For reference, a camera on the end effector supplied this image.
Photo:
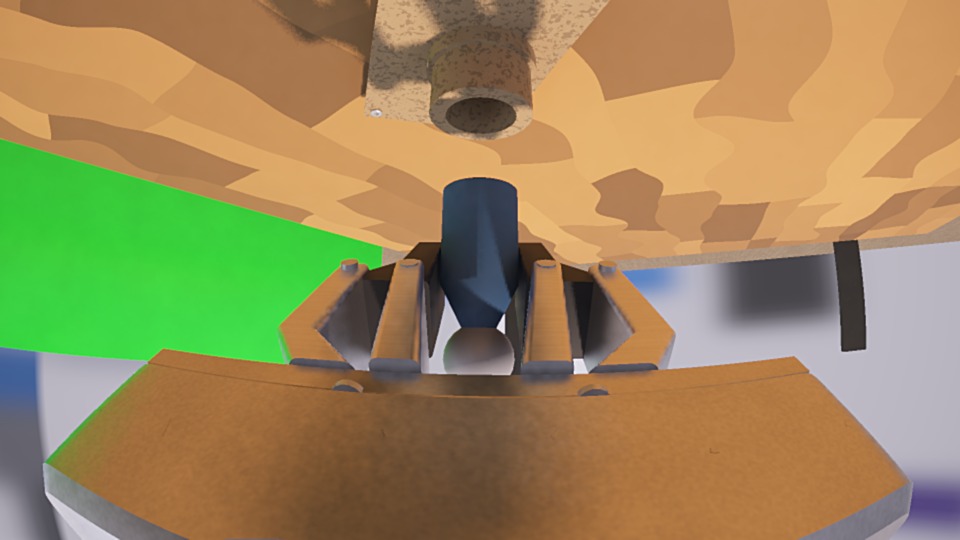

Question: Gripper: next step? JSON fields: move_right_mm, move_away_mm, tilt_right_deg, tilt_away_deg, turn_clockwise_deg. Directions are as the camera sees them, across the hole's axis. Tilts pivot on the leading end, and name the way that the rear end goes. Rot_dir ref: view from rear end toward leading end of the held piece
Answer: {"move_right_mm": 0.0, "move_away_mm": 0.0, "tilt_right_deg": 0, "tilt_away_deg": 0, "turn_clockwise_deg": 0}
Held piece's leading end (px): [480, 190]
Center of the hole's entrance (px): [481, 116]
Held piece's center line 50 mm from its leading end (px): [478, 359]
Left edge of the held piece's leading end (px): [444, 190]
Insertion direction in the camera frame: [0.01, -0.99, 0.17]
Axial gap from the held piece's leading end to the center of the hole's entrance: 26.4 mm
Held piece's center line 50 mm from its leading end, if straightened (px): [478, 359]
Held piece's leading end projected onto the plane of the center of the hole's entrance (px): [481, 116]
